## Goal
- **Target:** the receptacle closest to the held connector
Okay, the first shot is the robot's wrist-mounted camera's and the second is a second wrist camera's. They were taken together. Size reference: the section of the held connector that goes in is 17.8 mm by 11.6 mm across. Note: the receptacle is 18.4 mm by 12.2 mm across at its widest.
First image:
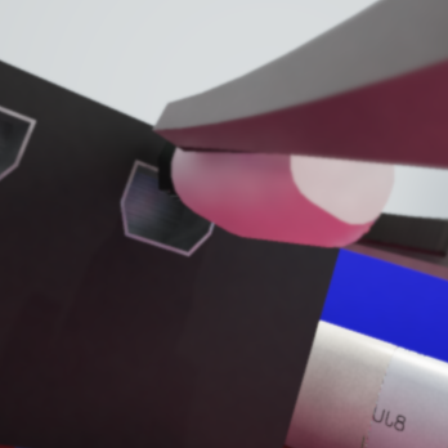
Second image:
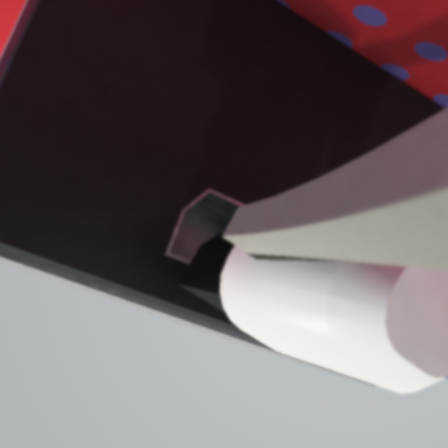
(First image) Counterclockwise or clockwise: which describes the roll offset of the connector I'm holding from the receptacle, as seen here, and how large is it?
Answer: Clockwise, 10°.
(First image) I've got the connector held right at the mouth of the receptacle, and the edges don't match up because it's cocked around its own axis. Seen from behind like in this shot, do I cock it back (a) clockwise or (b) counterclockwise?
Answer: b
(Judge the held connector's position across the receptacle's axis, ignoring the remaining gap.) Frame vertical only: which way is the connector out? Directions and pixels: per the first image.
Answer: Toward the top
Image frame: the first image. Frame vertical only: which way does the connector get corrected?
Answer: Toward the bottom
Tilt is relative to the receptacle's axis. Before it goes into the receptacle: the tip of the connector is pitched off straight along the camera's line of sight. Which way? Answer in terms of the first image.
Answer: Away from the lens
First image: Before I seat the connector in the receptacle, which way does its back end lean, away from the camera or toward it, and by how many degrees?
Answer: Toward the camera, by 6 degrees.
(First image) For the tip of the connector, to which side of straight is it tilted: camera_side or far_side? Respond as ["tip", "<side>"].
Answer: ["tip", "far_side"]
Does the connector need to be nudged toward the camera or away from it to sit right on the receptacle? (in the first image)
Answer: Toward it
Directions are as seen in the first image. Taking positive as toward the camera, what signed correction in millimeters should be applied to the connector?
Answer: +1 mm
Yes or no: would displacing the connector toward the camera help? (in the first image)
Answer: Yes
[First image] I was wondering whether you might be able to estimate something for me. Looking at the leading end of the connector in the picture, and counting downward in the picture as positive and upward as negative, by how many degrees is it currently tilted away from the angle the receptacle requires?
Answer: +3°
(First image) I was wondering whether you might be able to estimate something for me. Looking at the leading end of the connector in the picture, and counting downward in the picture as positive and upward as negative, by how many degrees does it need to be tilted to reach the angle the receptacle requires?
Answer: -3°
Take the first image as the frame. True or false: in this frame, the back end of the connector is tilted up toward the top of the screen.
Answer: True
